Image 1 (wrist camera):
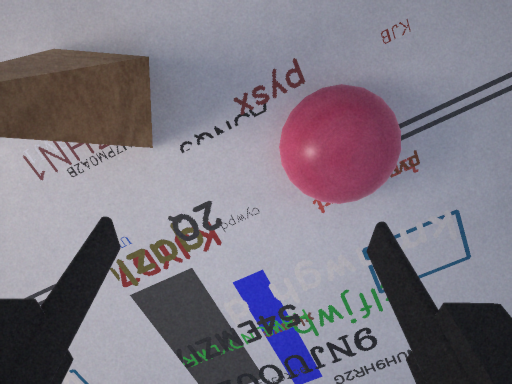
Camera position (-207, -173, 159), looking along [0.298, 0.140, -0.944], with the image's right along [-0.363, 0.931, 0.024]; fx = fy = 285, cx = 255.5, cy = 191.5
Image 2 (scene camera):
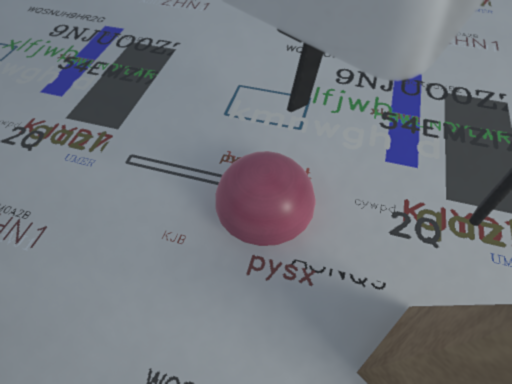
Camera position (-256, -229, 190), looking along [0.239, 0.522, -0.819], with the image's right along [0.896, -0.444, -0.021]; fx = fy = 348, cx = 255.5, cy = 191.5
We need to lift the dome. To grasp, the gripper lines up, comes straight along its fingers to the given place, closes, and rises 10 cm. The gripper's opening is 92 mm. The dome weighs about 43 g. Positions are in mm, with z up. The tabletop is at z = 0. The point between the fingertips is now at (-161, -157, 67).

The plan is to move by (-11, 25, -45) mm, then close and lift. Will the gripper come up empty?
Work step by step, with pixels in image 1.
Open fingertips: (210, 190) and (388, 194)
Their height above the table: 22 mm
Way in: clear.
The fingers overlap it by 5 mm from their tips.
They meet a corner or a slope.
That's too steep for friction to hold.
Answer: Yes.

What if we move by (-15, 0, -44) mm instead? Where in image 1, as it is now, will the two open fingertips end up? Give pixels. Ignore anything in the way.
(162, 165) and (349, 170)

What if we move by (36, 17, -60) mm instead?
(175, 246) and (326, 248)
